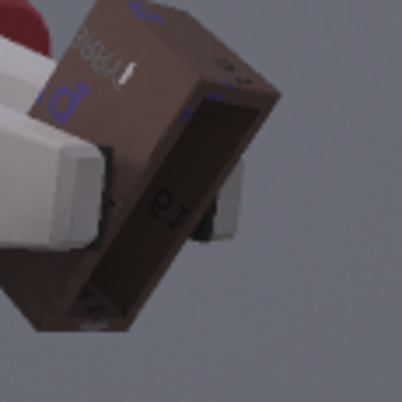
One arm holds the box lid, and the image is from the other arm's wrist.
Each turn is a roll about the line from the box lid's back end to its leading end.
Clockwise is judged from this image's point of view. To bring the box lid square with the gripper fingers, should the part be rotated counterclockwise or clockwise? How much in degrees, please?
counterclockwise, 6 deg
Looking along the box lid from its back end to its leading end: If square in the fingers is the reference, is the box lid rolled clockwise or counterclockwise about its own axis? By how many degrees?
counterclockwise, 6 deg
